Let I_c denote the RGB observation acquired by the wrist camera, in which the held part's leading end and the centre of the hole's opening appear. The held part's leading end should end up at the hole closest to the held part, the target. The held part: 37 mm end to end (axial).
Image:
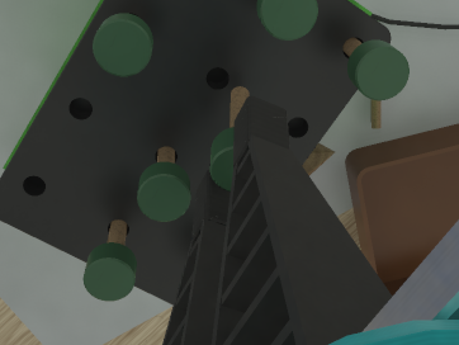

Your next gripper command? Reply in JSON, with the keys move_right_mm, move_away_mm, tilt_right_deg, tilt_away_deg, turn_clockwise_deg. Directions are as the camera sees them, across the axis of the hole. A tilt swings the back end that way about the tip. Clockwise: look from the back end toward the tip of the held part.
{"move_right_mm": -5.2, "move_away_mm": -4.1, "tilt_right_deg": 8, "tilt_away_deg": -11, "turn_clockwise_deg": 0}
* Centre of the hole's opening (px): [217, 78]
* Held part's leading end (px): [240, 94]
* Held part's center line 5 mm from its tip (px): [239, 103]
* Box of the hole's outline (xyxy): [206, 67, 229, 89]
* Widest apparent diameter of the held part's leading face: 19 px
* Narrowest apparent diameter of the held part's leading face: 16 px
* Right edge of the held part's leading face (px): [249, 93]
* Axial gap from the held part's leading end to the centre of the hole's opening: 0.0077 m
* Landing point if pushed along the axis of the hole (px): [237, 87]
